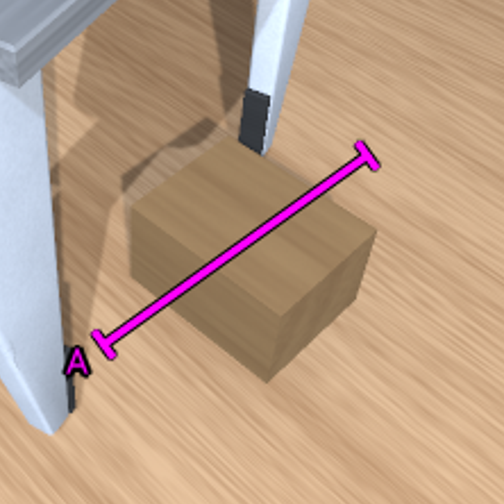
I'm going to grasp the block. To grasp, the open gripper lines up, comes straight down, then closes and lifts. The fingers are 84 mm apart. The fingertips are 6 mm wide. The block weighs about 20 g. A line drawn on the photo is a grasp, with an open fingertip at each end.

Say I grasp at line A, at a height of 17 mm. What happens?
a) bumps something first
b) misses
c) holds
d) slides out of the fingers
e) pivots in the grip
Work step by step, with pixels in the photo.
Open fingertips: (103, 344) and (367, 155)
Way in: clear.
The fingers overlap it by 8 mm from their tips.
Width at the pads: 32 mm
Once gripped, the pads press on it head-on.
Weight: about 20 g
Center of mass: (246, 254), 1 mm horizontally from the middle of where it's gripped
The pads can hold that.
Answer: c
